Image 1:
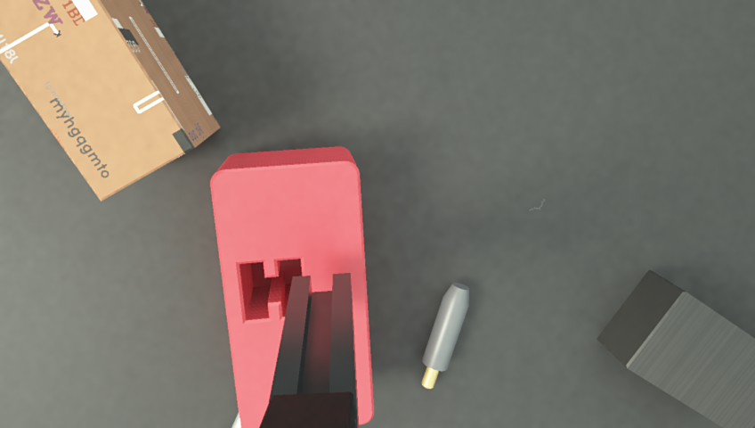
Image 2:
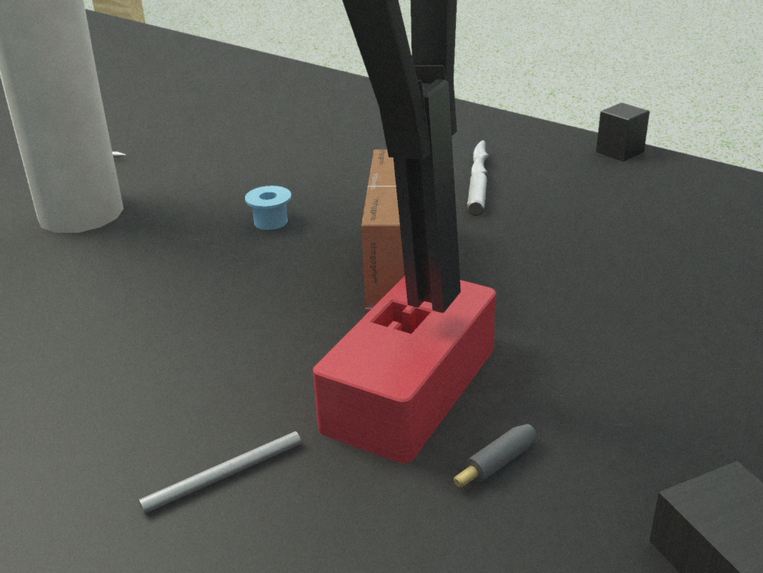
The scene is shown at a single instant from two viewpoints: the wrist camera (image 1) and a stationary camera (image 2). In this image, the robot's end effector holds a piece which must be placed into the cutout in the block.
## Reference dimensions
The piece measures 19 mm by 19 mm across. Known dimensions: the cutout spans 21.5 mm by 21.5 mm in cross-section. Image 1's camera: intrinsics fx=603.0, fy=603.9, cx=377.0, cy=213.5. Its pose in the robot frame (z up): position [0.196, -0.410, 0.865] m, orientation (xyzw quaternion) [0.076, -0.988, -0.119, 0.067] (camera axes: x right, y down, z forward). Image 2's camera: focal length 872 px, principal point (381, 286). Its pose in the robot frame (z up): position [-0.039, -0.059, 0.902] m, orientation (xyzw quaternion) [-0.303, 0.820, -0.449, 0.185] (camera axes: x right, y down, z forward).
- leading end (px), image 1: (323, 299)
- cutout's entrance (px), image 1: (272, 290)
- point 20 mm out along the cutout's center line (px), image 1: (269, 313)
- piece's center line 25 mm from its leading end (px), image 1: (321, 335)
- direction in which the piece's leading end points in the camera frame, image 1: [-0.06, -0.29, 0.96]
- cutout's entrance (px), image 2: (401, 315)
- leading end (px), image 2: (434, 300)
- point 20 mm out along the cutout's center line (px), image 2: (401, 281)
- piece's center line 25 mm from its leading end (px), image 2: (431, 255)
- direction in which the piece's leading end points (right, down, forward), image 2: [0.10, 0.84, 0.53]
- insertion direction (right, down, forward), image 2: [0.03, 0.85, 0.53]
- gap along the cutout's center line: 13.8 mm
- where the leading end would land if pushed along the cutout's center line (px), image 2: (434, 324)
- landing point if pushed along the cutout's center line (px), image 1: (322, 284)
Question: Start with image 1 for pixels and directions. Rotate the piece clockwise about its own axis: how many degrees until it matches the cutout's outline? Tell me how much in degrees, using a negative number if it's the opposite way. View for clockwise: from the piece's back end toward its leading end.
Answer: 0
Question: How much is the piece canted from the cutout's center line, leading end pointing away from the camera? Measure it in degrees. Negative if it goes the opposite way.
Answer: -3
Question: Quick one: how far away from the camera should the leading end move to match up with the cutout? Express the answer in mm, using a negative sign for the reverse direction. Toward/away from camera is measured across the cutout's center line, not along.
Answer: +2.6
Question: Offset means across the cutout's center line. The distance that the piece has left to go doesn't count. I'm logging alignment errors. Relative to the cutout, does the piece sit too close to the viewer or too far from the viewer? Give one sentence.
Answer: It sits too close to the viewer.
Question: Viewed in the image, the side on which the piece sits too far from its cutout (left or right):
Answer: Right
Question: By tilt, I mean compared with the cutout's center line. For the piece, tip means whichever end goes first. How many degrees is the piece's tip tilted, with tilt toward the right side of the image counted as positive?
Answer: 3°
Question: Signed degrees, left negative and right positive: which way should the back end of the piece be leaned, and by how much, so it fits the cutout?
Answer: +3°
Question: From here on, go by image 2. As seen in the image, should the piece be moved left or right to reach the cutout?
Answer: Left
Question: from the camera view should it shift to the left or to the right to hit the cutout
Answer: to the left
